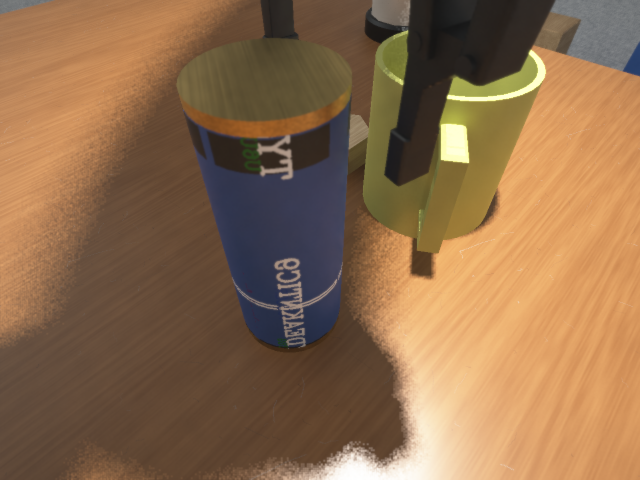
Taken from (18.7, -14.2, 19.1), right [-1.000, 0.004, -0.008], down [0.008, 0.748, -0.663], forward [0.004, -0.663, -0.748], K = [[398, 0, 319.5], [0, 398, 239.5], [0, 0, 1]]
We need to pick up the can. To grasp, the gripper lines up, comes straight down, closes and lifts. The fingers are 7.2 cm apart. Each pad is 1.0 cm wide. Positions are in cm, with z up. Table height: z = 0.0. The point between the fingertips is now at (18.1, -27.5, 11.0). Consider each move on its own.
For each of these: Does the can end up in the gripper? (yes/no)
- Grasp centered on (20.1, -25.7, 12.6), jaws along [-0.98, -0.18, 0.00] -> yes
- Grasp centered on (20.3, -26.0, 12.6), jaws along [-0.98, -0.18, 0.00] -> yes
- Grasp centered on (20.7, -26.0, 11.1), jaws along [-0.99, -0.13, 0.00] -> yes
